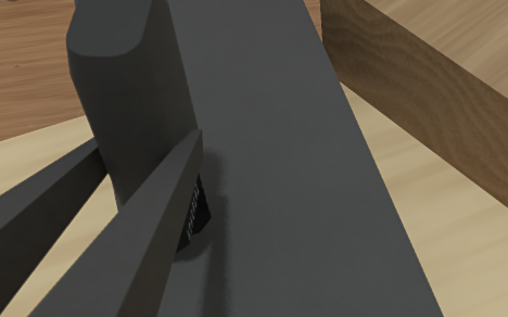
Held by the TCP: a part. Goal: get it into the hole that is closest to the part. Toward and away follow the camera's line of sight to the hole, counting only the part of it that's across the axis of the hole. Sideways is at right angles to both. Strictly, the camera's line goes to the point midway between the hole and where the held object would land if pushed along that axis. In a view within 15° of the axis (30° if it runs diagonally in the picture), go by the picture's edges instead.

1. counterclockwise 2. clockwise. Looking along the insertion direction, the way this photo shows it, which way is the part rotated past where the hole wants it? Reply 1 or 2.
2
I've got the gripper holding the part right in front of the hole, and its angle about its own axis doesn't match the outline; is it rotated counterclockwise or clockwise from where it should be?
It's rotated 20.5° clockwise from where it should be.
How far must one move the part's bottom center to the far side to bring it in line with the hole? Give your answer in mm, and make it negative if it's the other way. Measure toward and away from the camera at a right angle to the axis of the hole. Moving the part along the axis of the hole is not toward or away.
6.5
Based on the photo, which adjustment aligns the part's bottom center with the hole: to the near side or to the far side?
far side
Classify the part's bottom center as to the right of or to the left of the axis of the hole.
left
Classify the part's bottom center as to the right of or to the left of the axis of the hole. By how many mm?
3.0 mm left
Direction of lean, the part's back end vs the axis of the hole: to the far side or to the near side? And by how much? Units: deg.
0.9° to the near side
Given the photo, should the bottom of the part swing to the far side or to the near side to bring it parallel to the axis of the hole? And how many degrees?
0.9° to the near side
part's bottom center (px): (176, 217)
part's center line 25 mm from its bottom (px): (153, 141)
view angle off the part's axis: 35.5°
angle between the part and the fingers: 56.9°
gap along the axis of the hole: 3.3 mm
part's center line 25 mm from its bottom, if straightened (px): (152, 140)
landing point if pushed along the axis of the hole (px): (179, 226)
